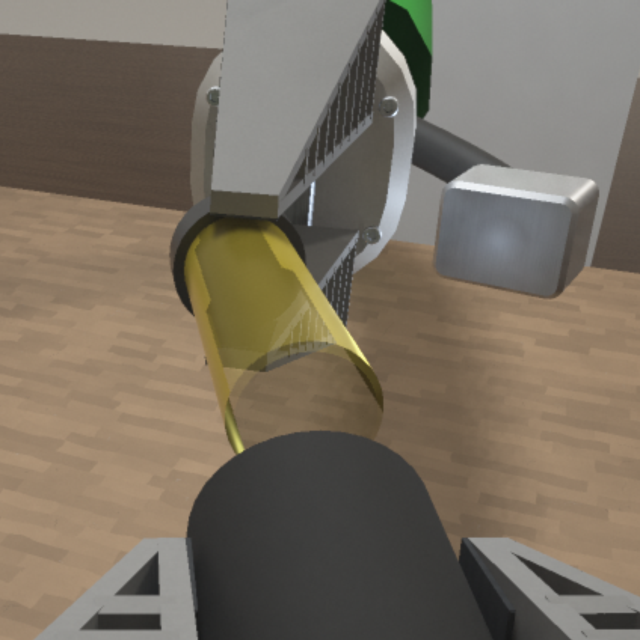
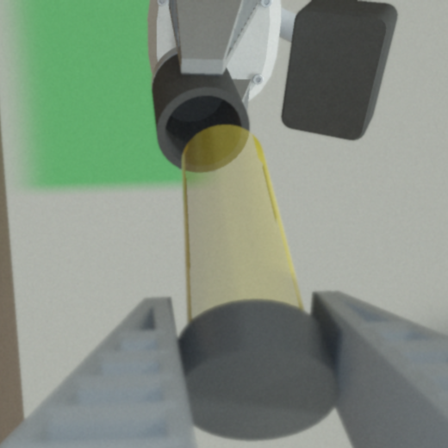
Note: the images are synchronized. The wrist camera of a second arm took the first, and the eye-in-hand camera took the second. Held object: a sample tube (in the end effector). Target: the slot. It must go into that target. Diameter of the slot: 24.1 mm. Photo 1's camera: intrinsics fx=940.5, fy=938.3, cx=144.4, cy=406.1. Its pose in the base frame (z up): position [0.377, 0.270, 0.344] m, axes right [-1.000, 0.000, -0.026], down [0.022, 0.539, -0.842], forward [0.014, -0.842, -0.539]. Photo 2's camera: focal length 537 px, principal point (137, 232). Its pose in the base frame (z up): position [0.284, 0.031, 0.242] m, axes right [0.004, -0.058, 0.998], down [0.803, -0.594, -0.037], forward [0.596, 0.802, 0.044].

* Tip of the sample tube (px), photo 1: (305, 418)
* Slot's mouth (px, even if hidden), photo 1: (309, 533)
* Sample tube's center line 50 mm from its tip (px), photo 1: (251, 295)
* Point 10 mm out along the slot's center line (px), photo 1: (297, 485)
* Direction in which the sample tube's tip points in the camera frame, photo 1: [0.05, 0.45, -0.89]
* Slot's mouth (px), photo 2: (203, 132)
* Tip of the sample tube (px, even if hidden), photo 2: (222, 159)
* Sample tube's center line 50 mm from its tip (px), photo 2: (240, 289)
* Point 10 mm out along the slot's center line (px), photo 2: (207, 147)
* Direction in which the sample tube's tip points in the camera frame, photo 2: [0.04, -0.64, 0.77]
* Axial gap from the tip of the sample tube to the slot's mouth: 0.0227 m
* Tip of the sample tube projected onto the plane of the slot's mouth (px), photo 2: (211, 123)
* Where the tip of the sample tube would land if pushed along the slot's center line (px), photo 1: (333, 517)
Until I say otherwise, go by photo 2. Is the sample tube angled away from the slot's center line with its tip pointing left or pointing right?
Right
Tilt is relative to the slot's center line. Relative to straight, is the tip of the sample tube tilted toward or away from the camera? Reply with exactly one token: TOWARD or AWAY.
TOWARD
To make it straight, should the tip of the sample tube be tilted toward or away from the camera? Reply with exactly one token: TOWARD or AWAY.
AWAY
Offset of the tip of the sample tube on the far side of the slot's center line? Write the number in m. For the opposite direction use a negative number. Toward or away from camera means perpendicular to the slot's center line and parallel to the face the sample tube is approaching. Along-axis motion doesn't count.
-0.0019
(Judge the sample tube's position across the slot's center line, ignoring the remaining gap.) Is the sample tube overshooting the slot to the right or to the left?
right
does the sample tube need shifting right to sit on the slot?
no
